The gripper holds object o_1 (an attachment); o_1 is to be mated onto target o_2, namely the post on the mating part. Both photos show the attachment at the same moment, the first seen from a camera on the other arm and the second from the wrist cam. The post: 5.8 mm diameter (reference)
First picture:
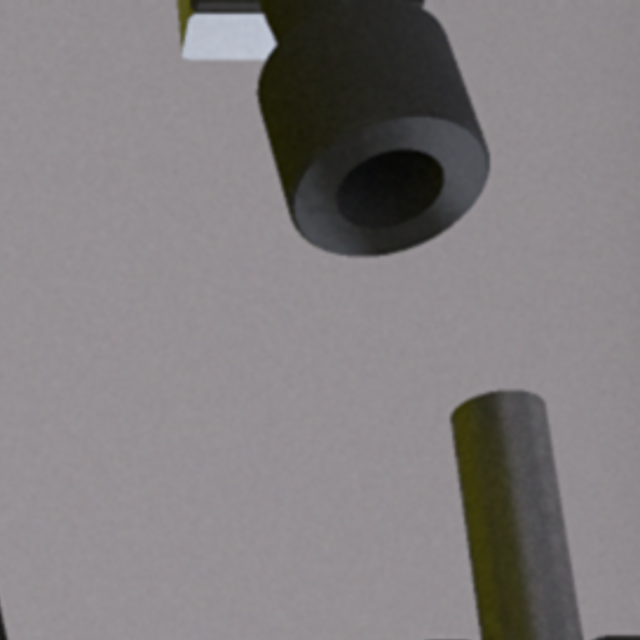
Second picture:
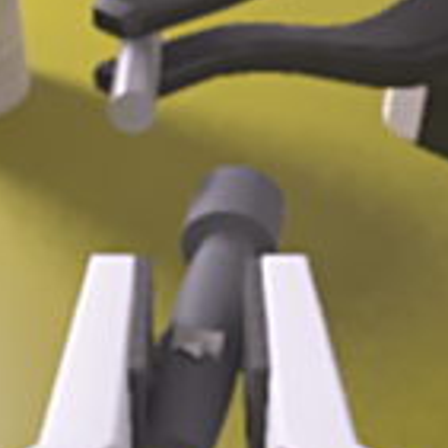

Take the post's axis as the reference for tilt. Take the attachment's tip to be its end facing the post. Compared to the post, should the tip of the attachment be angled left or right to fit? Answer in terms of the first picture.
Left.

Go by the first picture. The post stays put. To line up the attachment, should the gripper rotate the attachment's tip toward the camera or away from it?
Rotate the tip 8.2° away from the camera.

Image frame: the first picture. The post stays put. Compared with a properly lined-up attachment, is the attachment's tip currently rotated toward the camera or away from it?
The tip is rotated 8.2° toward the camera.

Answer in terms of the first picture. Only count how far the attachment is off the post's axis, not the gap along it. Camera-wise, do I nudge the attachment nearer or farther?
farther

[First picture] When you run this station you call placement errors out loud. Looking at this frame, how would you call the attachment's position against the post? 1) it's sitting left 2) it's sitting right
1

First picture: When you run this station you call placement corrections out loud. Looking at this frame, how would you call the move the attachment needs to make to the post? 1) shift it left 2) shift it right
2

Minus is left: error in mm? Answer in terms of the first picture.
-4.3 mm
